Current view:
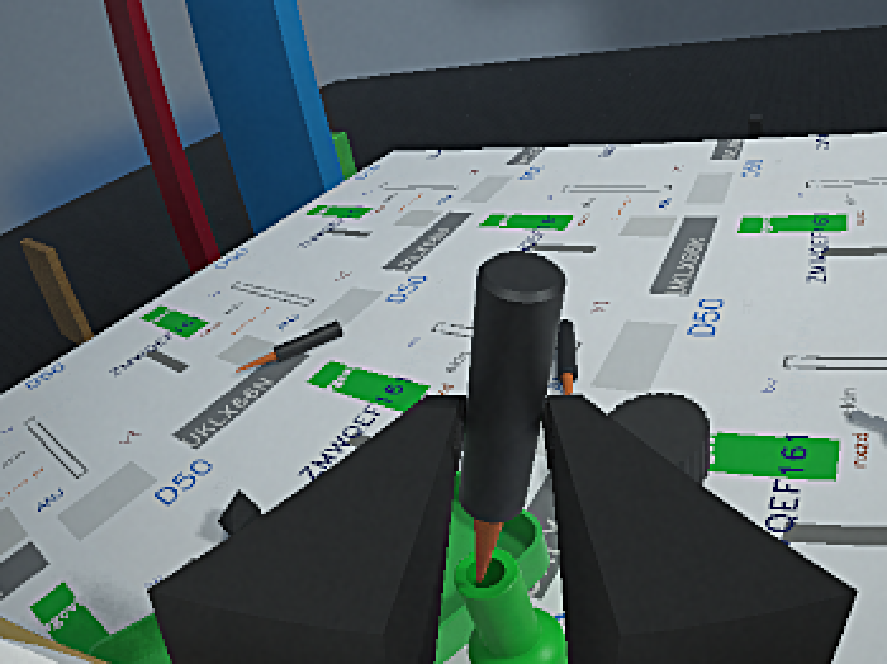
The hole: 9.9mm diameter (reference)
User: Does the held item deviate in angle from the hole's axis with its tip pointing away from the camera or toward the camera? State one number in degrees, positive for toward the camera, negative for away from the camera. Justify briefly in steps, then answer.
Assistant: Tip at (479, 578)
50 mm back along its center line: (498, 453)
If it were straight, that would be at (424, 442)
The difference has a component of 26.6 px toward the camera
At about 3.51 px/mm, that's 26.6 / 3.51 = 7.6 mm
Its upper end leans asin(7.6 / 50) = 9° that way, so its tip points away from the camera
So: -9
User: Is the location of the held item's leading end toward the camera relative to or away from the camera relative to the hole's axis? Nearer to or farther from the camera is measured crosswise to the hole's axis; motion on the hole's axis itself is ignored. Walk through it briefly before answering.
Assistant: Tip at (479, 578), hole at (485, 572)
Gap along the axis ≈ 4.2 mm
Pushed straight in, it lands at (483, 587)
Its miss has a component of 13.4 px toward the camera
Scale that way ≈ 3.11 px/mm
Offset = 13.4 / 3.11 = 4.3 mm
So: Toward
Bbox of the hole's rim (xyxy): [465, 557, 505, 588]
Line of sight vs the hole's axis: 36°
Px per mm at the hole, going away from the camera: 3.1
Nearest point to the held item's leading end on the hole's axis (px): (481, 563)
